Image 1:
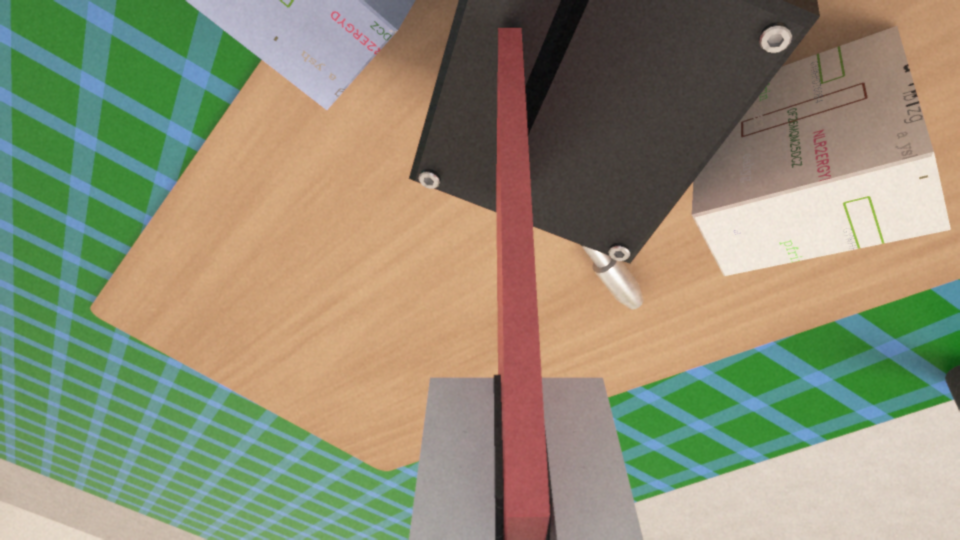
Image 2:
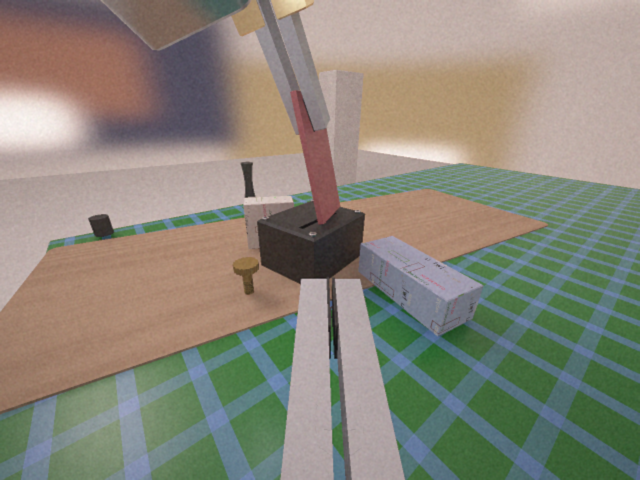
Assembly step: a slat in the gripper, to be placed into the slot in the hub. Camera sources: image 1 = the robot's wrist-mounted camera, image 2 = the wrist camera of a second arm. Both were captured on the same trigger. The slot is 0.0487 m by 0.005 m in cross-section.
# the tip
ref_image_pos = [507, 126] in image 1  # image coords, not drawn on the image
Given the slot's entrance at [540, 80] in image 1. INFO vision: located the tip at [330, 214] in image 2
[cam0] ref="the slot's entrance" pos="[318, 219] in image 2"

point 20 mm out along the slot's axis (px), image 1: [522, 138]
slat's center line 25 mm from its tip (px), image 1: [509, 202]
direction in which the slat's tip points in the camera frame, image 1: [0.00, -0.76, 0.65]
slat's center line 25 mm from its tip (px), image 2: [325, 187]
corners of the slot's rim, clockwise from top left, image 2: [298, 227], [332, 212], [336, 213], [302, 229]
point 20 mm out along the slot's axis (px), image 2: [319, 197]
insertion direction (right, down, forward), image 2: [-0.01, 0.90, 0.43]
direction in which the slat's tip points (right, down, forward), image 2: [0.20, 0.91, 0.36]
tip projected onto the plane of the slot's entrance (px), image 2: [330, 216]
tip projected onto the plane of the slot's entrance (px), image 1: [508, 121]
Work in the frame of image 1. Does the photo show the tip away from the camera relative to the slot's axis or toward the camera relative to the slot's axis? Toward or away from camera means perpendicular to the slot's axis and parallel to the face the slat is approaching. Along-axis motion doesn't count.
away
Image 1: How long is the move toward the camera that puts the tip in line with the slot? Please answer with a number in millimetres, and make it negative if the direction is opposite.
+13.0
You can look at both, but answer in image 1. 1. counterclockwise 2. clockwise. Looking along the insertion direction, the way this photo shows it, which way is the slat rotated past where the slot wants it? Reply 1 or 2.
1
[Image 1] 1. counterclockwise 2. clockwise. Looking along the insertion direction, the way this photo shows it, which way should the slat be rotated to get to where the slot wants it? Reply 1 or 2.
2
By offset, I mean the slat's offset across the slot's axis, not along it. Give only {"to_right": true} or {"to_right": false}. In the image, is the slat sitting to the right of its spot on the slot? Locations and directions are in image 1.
{"to_right": false}
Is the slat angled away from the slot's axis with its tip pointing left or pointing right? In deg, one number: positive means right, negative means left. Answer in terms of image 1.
-12.4
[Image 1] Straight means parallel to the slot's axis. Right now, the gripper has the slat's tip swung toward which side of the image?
Left
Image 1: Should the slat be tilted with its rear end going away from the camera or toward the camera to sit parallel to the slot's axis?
away
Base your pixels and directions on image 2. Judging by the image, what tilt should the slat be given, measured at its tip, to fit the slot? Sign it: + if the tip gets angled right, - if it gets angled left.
-12.4°
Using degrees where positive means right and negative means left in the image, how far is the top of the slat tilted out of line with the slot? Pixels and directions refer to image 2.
-12.4°
